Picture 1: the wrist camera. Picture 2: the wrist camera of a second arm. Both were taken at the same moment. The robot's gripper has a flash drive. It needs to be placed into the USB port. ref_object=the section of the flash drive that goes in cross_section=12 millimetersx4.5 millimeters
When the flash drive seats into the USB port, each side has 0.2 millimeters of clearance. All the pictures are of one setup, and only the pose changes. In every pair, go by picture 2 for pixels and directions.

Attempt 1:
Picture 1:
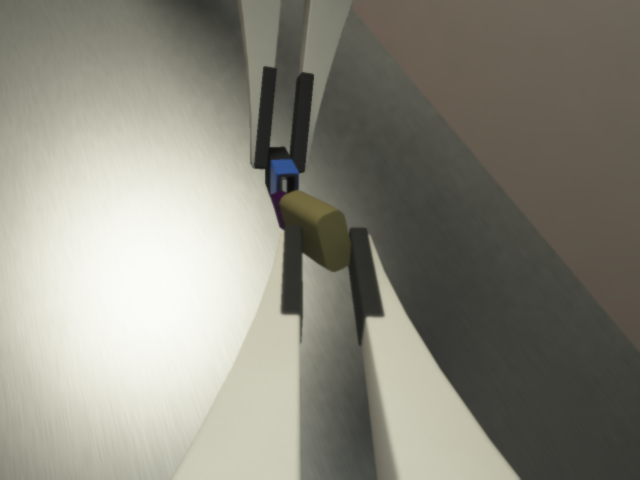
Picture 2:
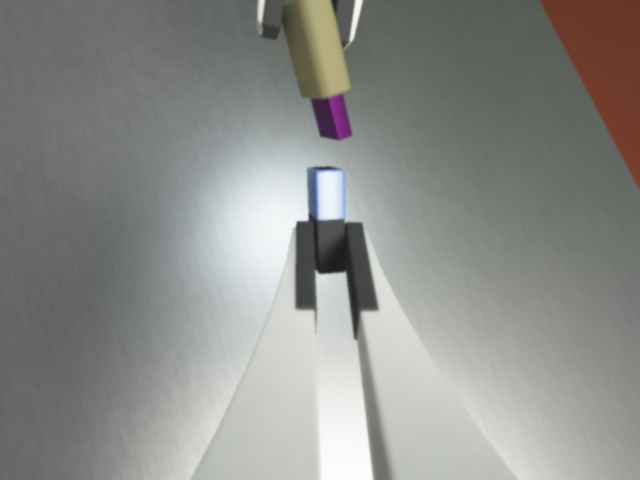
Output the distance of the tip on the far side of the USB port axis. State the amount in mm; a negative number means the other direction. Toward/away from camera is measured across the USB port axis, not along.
2.3
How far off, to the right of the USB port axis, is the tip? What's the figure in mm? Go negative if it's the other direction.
3.3
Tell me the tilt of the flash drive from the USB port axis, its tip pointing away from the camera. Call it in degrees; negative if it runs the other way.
12
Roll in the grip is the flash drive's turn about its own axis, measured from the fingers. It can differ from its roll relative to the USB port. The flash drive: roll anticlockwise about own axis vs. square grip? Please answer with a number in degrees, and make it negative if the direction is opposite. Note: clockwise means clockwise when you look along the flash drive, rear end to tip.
18
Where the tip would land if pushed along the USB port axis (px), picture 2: (336, 167)

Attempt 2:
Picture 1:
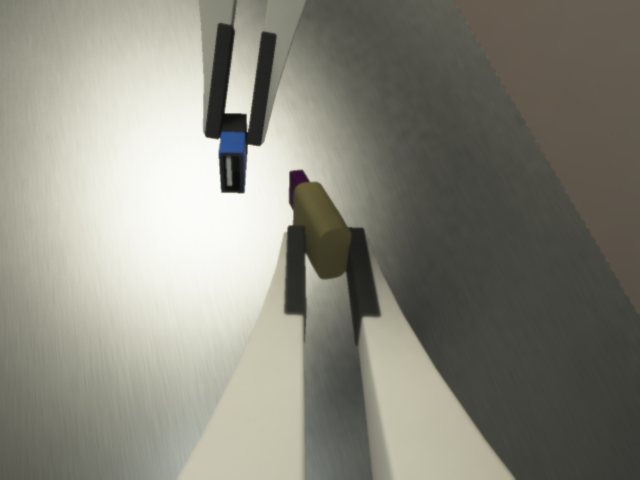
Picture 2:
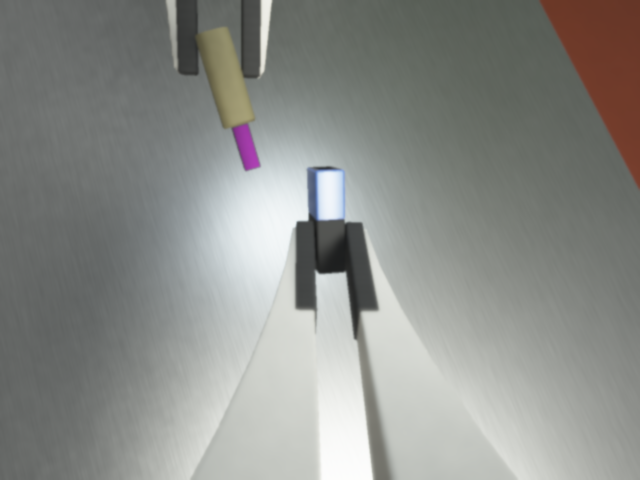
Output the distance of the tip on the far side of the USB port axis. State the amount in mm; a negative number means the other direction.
1.5
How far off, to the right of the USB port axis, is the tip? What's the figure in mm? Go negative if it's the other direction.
-20.2
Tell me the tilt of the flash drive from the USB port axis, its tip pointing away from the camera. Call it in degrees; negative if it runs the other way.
2
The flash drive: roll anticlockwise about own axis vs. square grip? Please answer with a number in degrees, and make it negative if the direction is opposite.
0
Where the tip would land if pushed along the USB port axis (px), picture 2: (252, 170)

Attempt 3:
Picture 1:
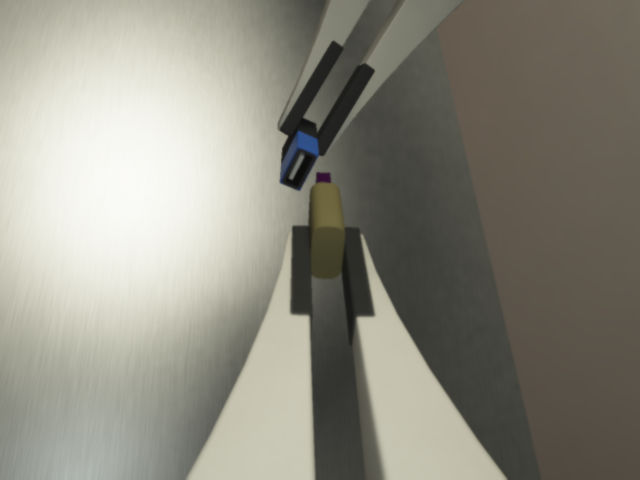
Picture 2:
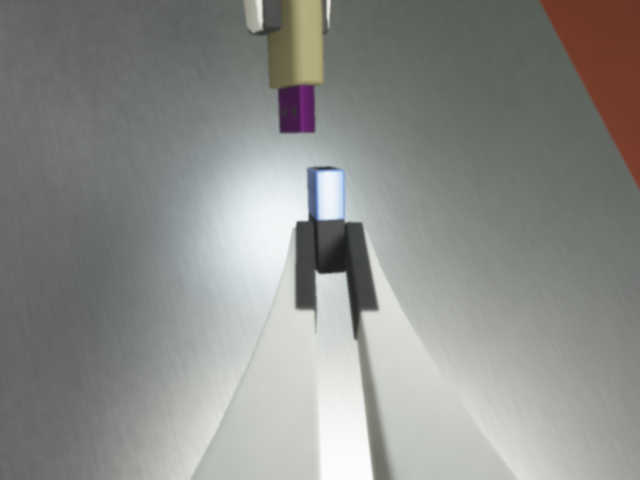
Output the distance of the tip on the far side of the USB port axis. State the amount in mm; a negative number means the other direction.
-2.6
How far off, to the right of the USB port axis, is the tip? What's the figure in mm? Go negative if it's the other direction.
-7.3
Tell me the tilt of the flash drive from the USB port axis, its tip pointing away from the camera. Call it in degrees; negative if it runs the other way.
0
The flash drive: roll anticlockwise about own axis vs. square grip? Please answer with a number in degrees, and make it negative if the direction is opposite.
0
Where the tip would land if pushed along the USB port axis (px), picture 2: (298, 169)

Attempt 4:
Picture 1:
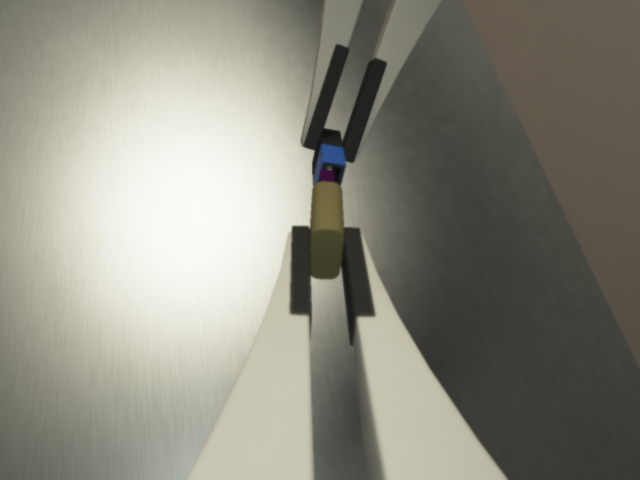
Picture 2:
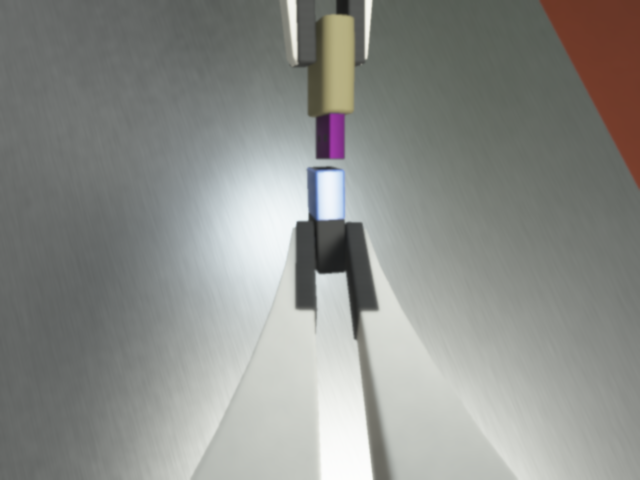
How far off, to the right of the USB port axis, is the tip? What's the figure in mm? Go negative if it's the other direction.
1.5
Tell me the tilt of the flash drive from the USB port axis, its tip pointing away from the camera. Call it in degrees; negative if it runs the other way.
-3
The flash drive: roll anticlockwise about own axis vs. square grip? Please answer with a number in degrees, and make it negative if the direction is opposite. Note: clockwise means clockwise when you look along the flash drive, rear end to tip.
0
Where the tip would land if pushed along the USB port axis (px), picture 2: (329, 168)

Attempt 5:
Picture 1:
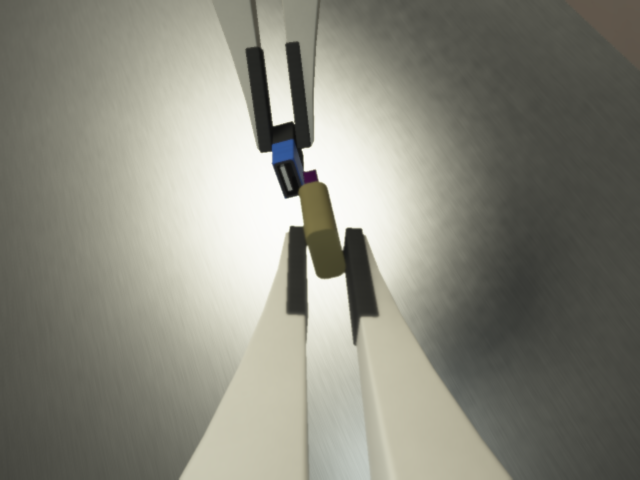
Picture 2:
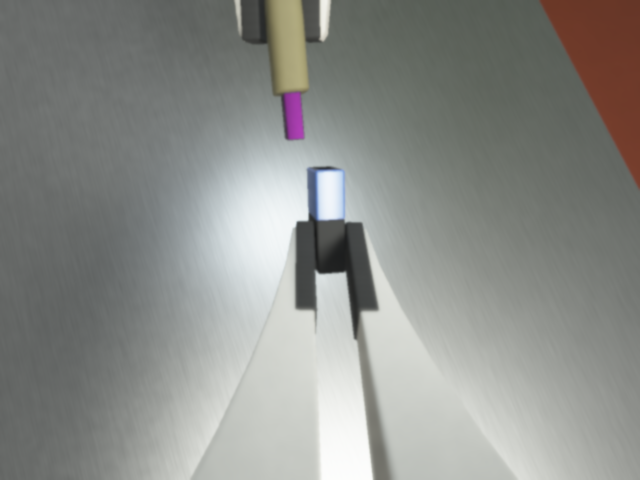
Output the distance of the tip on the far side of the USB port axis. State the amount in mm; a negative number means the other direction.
-1.7
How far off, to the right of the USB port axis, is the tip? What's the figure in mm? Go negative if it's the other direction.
-8.1
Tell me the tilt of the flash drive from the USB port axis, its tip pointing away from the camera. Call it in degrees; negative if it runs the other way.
1
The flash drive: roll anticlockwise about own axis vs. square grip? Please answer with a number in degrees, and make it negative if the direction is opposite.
15
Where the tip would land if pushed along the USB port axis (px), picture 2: (295, 169)
